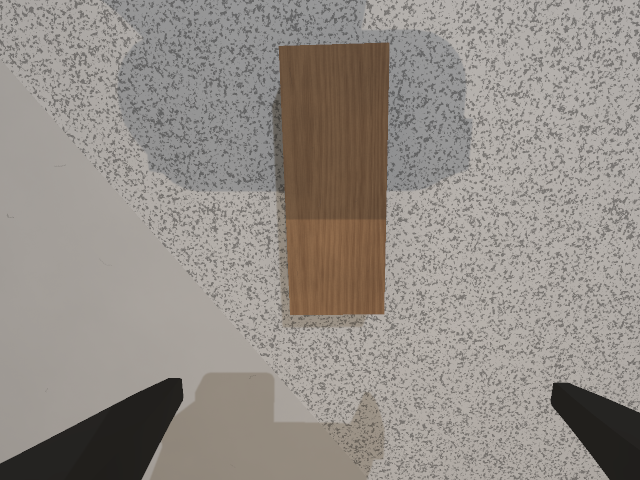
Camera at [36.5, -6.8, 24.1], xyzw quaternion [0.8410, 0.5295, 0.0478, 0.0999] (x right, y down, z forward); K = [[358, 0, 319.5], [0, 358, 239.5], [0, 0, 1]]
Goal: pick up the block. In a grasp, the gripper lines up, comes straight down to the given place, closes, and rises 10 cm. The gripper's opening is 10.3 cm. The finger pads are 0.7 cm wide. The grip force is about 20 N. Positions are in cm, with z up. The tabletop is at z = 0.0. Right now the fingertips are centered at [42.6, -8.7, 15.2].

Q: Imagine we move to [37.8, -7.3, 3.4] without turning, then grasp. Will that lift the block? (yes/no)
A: yes
